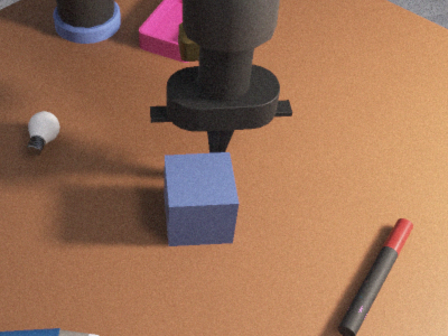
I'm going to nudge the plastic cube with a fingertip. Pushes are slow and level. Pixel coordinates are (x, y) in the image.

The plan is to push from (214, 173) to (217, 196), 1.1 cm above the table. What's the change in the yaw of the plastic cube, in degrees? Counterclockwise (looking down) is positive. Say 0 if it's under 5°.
-14
